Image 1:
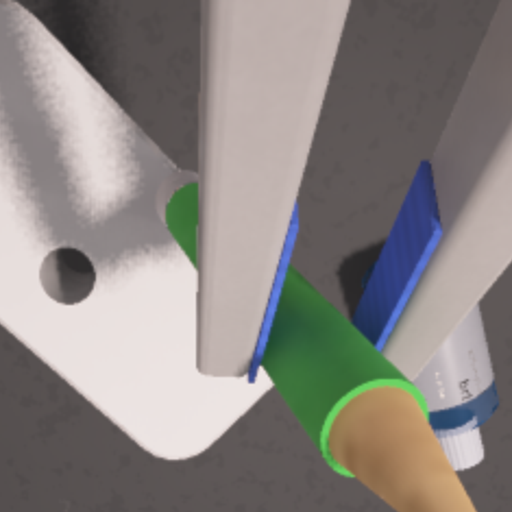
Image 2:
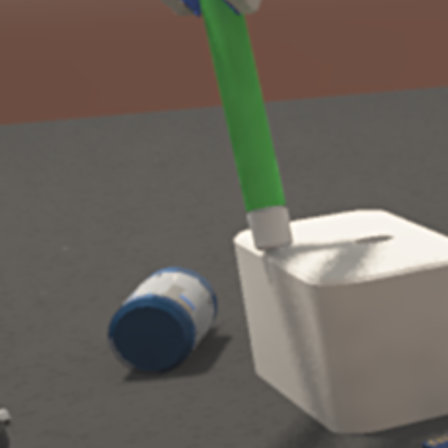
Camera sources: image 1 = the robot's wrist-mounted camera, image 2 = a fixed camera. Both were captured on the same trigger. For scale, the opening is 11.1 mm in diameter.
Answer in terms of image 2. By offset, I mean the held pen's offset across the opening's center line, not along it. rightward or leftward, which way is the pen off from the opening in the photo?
leftward

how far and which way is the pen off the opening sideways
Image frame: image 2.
26.6 mm left

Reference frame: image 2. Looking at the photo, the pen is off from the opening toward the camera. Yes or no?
Yes

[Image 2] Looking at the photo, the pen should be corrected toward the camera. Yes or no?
No

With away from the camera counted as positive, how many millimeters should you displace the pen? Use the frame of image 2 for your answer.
0.8 mm

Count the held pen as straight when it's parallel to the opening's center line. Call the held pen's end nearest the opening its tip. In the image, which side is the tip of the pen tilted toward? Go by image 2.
Right

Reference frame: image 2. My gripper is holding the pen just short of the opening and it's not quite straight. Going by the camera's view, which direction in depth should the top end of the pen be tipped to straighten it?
Toward the camera

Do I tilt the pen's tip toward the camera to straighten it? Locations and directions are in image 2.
No.

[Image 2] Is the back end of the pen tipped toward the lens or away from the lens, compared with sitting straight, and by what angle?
Away from the lens, 13°
